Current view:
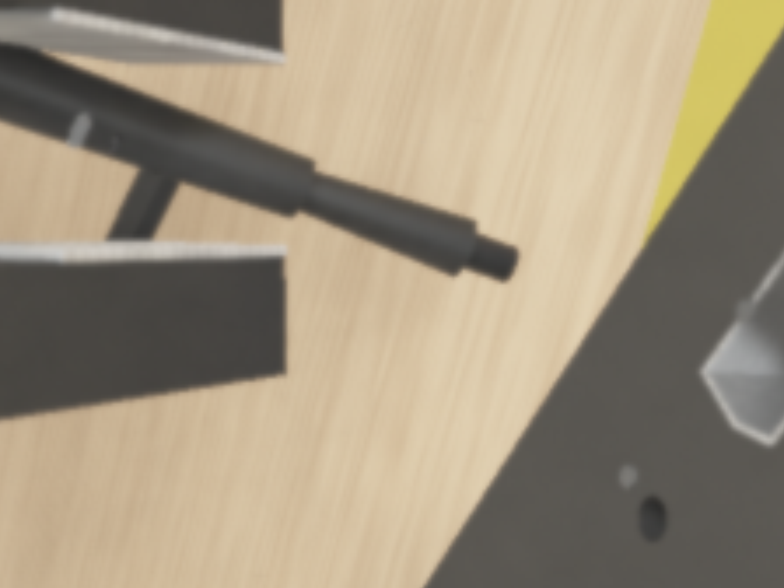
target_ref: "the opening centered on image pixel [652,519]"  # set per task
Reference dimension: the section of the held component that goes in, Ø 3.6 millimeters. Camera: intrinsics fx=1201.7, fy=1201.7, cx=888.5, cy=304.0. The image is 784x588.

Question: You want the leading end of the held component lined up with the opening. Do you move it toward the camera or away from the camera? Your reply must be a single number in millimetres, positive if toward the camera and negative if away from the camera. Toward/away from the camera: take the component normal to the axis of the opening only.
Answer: +14
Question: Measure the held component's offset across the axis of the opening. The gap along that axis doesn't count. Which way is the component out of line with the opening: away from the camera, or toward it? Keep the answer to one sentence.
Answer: It is out of line away from the camera.
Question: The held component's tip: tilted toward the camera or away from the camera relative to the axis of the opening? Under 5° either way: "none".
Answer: Toward
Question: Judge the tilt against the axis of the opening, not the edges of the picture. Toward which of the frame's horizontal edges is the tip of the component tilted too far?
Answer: Toward the bottom edge
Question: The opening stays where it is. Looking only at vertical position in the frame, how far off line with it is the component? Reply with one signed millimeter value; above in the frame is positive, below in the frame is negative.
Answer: +23 mm
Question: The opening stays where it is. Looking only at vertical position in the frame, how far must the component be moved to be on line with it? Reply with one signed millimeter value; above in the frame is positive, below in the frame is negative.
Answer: -23 mm
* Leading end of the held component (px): [510, 265]
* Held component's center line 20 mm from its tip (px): [288, 184]
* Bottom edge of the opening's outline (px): [651, 542]
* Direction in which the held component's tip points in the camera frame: [0.75, 0.32, 0.58]
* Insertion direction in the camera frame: [0.65, 0.08, 0.75]
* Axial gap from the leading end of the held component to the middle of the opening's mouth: 7 mm
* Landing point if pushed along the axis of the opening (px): [571, 272]
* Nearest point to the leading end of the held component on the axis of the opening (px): [588, 523]
